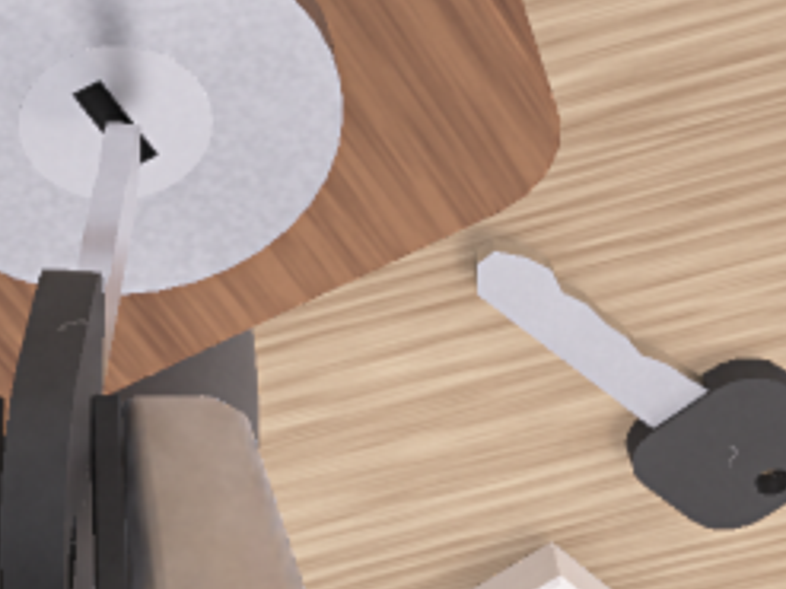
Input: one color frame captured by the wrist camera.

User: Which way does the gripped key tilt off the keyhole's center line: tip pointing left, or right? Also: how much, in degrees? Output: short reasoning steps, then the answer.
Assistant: Tip at (125, 140)
30 mm back along its center line: (78, 375)
If it were straight, that would be at (144, 462)
The difference has a component of 60.7 px left
At about 17.55 px/mm, that's 60.7 / 17.55 = 3.5 mm
Its rear end leans asin(3.5 / 30) = 7° that way, so its tip points right
So: 7 degrees right

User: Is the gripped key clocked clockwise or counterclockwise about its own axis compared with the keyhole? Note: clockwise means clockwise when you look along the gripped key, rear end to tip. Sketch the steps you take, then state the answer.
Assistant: Across its tip, its midline runs from (111, 139) to (140, 141)
Matched to the keyhole, that would run from (113, 146) to (138, 133)
So it's rolled about 32° clockwise
So: Clockwise

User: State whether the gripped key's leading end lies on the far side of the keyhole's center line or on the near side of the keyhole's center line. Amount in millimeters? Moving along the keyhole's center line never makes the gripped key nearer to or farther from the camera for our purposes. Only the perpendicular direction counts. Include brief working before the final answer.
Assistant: Tip at (125, 140), keyhole at (115, 124)
Gap along the axis ≈ 2.5 mm
Pushed straight in, it lands at (124, 117)
Its miss has a component of 6.3 px to the near side
Scale that way ≈ 11.36 px/mm
Offset = 6.3 / 11.36 = 0.6 mm
So: 0.6 mm to the near side

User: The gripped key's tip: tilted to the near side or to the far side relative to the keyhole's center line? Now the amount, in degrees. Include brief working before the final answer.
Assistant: Tip at (125, 140)
30 mm back along its center line: (78, 375)
If it were straight, that would be at (144, 462)
The difference has a component of 79.0 px to the near side
At about 12.57 px/mm, that's 79.0 / 12.57 = 6.3 mm
Its rear end leans asin(6.3 / 30) = 12° that way, so its tip points to the far side
So: 12 degrees to the far side

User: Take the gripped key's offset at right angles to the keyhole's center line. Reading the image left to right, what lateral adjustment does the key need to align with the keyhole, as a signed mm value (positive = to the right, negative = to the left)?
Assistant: -0.7 mm

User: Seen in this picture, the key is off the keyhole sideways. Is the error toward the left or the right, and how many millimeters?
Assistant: Toward the right, 0.7 mm
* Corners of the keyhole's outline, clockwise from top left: (71, 93), (99, 79), (159, 154), (130, 168)
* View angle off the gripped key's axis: 27 degrees
